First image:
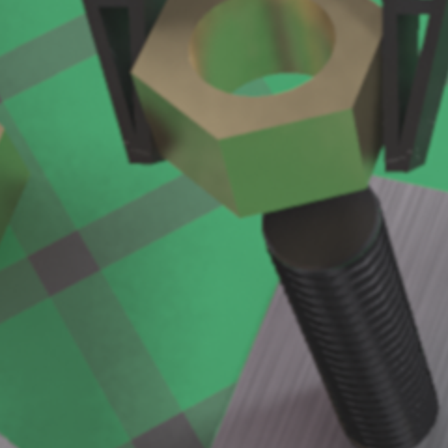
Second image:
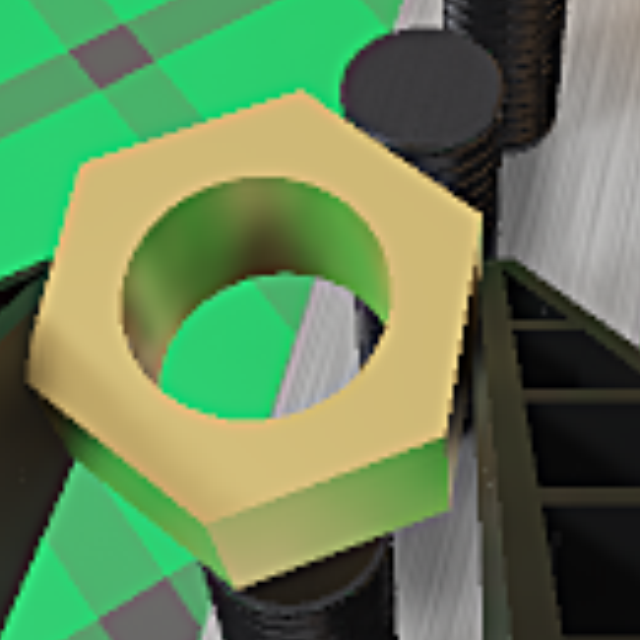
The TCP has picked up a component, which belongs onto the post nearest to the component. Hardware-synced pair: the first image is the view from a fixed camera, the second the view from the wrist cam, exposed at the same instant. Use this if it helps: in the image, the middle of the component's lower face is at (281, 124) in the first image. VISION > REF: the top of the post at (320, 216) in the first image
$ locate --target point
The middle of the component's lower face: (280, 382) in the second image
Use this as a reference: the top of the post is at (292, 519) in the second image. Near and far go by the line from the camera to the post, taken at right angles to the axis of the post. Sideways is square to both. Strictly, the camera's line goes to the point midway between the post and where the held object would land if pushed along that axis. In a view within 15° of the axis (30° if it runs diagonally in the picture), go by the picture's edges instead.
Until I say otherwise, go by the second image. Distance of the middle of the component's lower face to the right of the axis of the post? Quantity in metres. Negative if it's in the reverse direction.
0.0010
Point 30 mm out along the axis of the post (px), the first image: (288, 128)
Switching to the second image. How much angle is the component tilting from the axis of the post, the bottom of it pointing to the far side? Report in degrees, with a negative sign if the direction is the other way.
8
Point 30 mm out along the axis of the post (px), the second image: (271, 388)
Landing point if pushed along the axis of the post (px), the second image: (301, 519)
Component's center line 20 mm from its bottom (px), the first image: (262, 44)
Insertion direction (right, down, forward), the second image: [0.00, 0.54, 0.84]
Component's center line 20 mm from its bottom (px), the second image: (256, 296)
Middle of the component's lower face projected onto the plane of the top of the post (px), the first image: (314, 216)
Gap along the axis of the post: 0.0311 m
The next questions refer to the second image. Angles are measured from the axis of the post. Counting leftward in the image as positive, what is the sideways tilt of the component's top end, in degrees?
3°
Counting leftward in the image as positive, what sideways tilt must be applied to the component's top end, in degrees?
-3°
